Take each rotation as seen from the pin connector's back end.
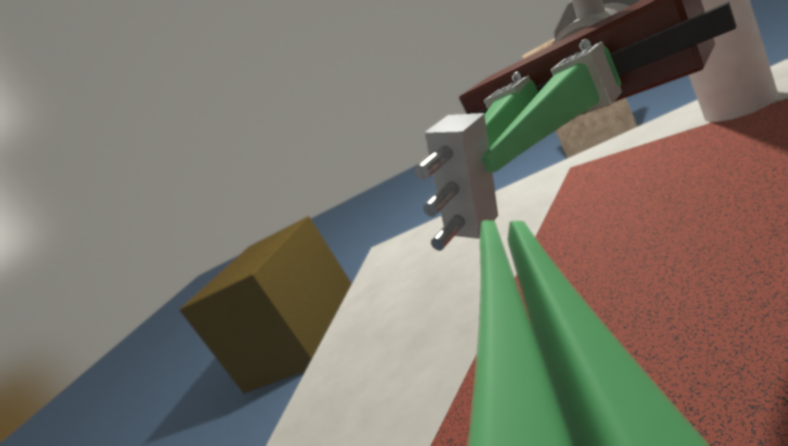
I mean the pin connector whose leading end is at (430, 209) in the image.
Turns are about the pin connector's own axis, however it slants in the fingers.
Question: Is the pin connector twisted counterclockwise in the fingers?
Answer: Yes
